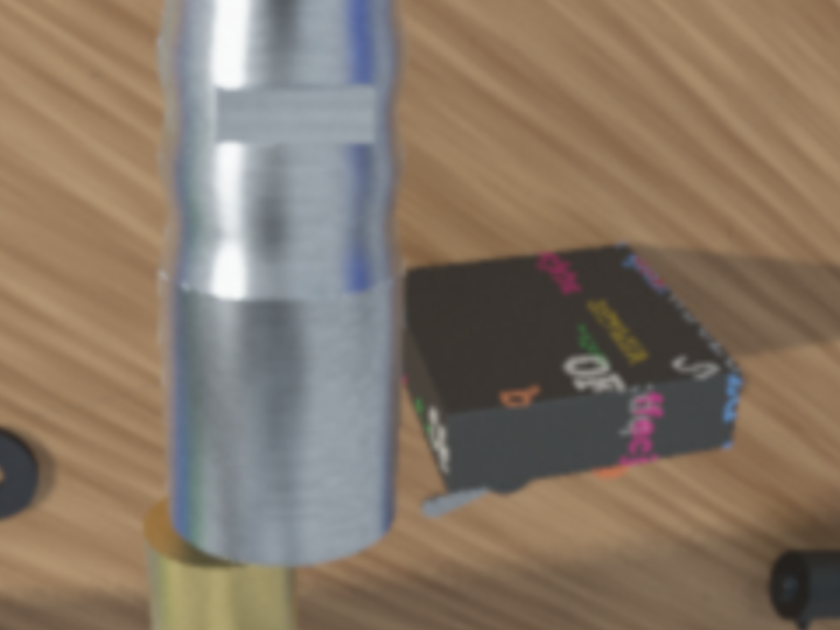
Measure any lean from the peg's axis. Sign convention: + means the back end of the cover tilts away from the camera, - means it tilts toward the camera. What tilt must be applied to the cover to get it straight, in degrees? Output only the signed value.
-4
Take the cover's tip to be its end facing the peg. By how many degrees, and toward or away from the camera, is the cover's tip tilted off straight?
4 degrees, toward the camera.
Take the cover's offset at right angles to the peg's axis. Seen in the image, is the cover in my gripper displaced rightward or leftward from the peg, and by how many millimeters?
Rightward, 6 mm
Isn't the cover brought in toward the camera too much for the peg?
Yes
